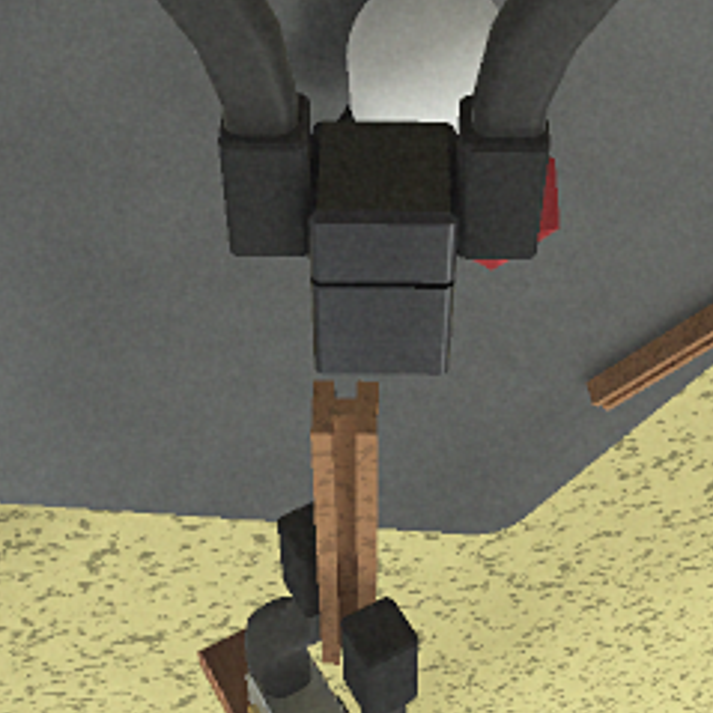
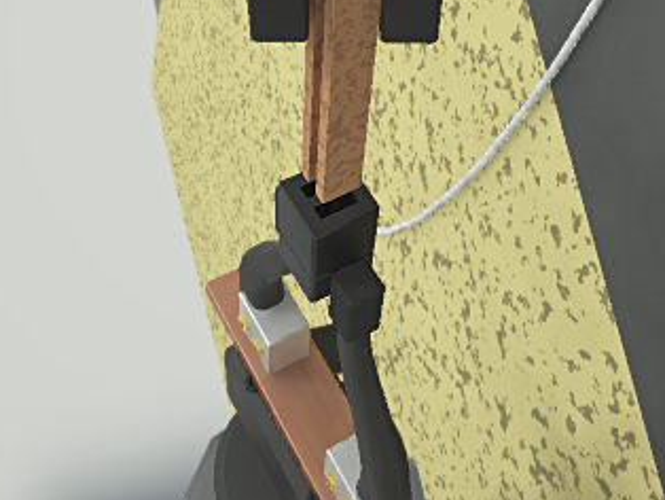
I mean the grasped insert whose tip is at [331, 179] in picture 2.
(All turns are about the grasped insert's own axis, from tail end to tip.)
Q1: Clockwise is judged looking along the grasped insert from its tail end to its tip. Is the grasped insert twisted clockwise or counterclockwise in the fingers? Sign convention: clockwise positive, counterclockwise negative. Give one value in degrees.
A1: -30.6
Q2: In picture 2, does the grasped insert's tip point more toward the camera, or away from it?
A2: Away
